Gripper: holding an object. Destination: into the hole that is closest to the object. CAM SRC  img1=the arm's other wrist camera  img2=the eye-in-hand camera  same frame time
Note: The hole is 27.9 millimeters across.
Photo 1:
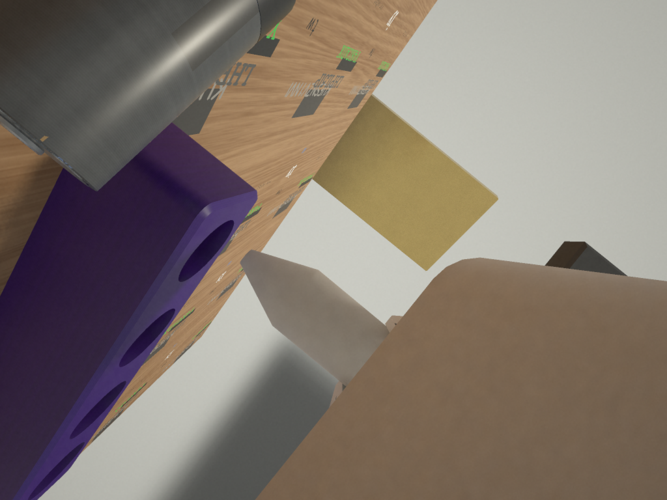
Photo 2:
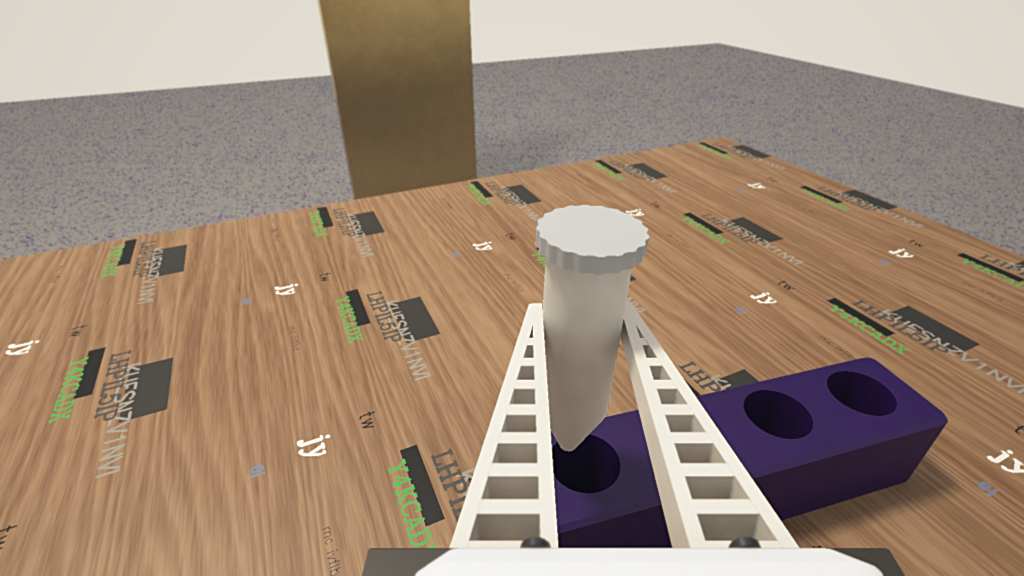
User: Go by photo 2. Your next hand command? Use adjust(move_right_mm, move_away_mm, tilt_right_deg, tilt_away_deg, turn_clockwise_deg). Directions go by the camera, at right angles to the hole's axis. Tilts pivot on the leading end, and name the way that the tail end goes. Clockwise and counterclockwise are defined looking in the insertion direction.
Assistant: adjust(6.9, 2.7, -1, 0, 0)
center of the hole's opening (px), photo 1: (207, 250)
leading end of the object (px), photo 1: (245, 256)
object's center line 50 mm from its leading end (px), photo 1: (356, 347)
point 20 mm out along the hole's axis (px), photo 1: (251, 286)
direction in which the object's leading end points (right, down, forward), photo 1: [-0.77, -0.64, -0.01]
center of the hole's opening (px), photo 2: (584, 461)
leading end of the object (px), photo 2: (567, 444)
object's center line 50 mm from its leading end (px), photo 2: (579, 341)
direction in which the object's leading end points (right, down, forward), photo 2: [-0.02, 0.83, 0.56]
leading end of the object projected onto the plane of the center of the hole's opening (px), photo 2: (566, 464)
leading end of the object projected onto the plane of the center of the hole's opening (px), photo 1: (219, 234)
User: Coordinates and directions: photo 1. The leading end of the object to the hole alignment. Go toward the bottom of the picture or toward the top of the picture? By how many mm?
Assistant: down, 7 mm
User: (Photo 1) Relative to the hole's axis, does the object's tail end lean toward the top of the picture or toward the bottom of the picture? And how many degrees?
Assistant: down, 1 degree
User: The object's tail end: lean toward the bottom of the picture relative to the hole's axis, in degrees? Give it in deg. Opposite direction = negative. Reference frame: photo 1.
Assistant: 1
